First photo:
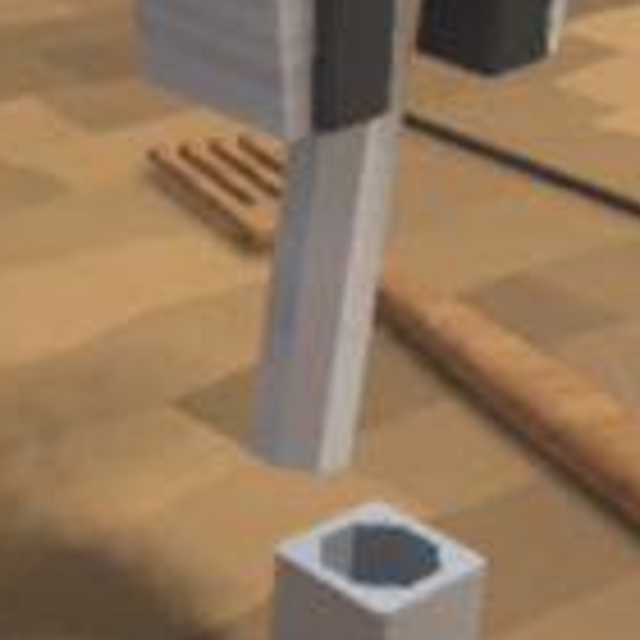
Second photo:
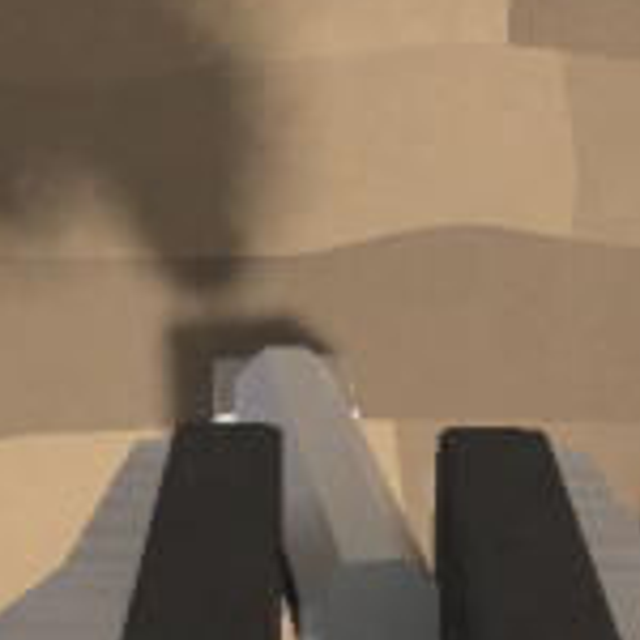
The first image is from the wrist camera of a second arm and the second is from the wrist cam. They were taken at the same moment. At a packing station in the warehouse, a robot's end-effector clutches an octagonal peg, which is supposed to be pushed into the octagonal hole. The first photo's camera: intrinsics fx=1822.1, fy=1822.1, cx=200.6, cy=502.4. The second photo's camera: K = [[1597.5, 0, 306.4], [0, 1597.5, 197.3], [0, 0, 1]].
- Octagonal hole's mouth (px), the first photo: (380, 554)
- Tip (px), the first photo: (298, 448)
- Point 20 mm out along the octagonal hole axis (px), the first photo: (401, 354)
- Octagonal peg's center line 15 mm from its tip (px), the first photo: (320, 295)
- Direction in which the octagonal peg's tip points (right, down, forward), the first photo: [-0.10, 0.88, 0.46]
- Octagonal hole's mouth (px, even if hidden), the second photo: (288, 478)
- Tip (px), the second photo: (284, 396)
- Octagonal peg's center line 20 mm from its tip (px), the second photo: (317, 481)
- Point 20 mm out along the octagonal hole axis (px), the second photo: (299, 572)
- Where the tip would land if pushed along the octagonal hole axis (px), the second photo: (281, 373)
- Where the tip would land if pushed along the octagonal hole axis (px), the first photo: (294, 507)
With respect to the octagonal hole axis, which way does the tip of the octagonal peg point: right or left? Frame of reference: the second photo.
Left
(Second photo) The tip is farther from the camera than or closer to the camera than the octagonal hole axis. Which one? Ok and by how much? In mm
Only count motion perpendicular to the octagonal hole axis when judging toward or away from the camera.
10.7 mm closer
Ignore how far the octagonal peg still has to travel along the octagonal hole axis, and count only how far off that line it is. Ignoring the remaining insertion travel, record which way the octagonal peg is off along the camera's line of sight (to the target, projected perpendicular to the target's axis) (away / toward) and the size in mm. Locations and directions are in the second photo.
Toward, 10.7 mm
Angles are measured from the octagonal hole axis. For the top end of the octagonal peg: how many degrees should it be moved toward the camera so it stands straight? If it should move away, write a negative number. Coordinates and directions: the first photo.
+3.6°
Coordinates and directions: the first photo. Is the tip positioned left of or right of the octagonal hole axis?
Left
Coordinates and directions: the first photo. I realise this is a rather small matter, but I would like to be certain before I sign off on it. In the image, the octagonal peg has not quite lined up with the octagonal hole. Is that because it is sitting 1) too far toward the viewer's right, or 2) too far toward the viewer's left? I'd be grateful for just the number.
2
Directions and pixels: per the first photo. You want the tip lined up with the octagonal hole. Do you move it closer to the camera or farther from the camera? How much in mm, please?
6.9 mm closer
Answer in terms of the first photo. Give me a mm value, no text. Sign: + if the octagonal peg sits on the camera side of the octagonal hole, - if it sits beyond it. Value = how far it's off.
-6.9
